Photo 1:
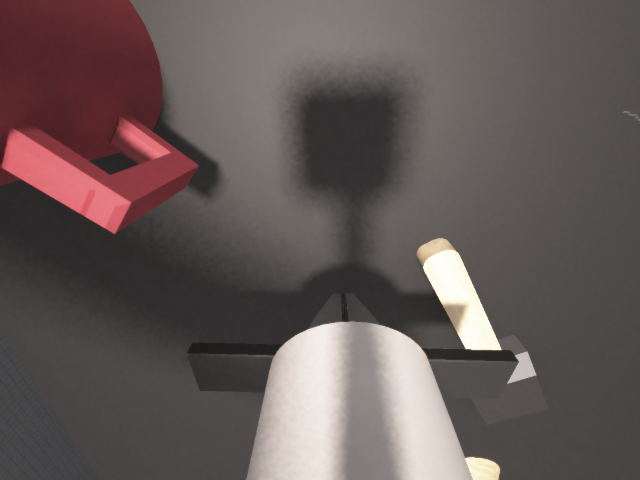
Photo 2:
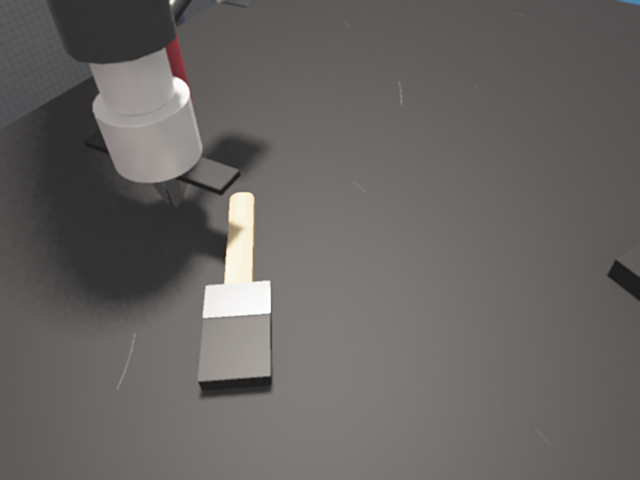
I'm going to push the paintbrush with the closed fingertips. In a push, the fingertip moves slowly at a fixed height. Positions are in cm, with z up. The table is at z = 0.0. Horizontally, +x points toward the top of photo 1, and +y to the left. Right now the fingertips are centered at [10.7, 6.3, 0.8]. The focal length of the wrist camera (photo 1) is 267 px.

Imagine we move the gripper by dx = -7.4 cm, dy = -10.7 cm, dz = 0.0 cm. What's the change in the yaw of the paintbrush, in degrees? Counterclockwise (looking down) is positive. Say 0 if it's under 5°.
12

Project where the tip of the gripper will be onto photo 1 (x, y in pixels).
[494, 382]

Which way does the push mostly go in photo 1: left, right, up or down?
right
